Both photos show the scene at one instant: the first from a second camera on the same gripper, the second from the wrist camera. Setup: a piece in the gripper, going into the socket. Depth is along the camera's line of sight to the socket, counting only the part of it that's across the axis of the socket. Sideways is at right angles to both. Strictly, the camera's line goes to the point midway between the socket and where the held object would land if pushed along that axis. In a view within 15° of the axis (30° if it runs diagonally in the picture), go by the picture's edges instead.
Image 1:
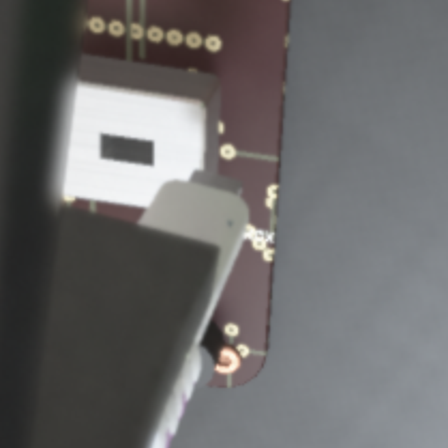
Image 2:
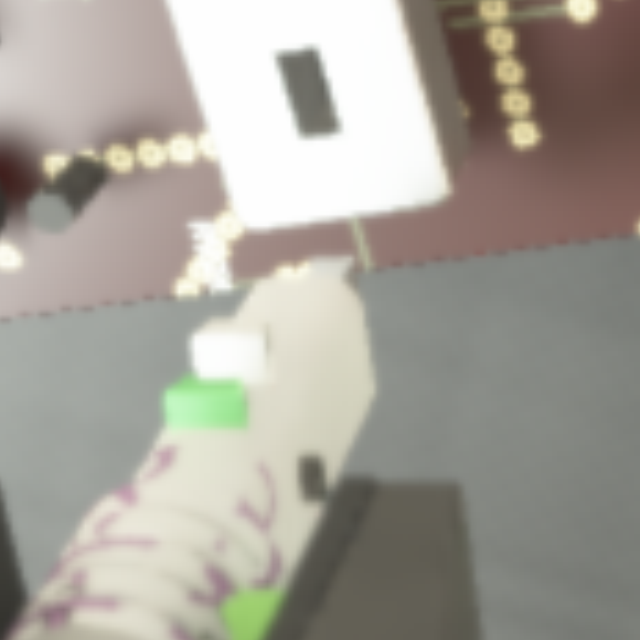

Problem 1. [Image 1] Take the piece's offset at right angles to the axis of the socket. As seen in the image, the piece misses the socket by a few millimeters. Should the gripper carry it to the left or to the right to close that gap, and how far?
To the left, 10.7 mm

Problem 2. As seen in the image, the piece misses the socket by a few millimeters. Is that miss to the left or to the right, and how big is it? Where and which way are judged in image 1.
To the right, 10.7 mm

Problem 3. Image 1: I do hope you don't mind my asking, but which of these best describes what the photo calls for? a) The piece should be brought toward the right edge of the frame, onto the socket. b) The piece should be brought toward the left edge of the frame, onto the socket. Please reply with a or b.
b

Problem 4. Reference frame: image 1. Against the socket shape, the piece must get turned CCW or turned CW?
CCW

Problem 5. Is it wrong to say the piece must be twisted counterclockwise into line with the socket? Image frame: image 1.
No

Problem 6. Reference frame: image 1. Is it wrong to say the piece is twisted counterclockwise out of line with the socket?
Yes
